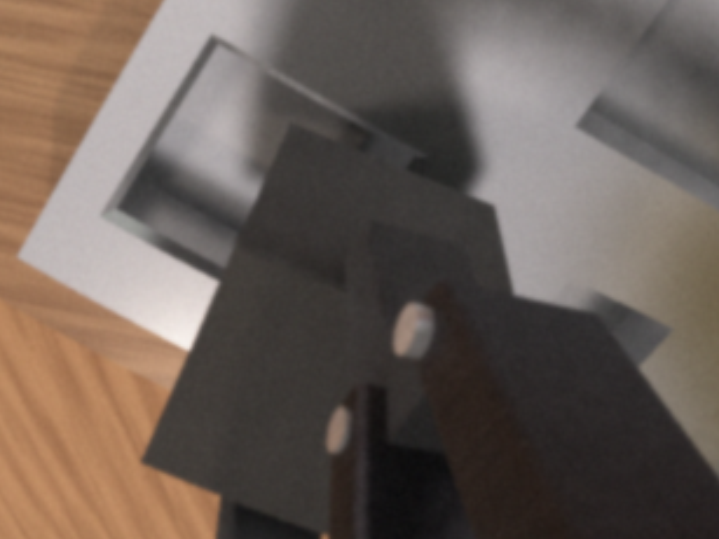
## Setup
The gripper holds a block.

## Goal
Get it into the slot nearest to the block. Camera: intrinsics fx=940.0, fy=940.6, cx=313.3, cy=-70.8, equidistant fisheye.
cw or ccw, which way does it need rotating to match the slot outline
cw
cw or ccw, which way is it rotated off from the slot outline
ccw
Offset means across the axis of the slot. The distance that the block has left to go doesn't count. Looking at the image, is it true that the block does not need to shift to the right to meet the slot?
Yes
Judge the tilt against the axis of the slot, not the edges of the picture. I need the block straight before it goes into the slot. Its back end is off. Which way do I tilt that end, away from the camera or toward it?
Away from the camera.
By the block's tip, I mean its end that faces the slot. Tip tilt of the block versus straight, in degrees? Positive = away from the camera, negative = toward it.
+10°
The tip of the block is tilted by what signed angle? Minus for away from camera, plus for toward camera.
-10°
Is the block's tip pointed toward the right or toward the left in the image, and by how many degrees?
Toward the right, 4°
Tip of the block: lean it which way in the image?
Left
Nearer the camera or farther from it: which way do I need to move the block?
Nearer the camera.
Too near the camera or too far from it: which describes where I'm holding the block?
Too far from it.
